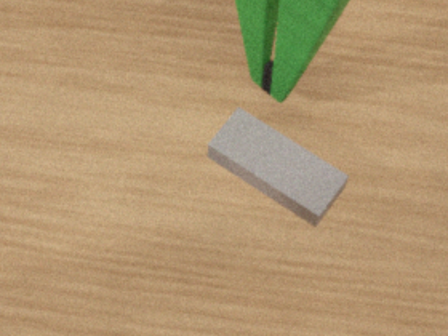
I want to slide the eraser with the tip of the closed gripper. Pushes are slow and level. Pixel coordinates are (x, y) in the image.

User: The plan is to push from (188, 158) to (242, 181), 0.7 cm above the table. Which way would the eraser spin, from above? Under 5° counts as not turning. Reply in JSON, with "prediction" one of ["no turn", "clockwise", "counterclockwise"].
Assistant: {"prediction": "no turn"}
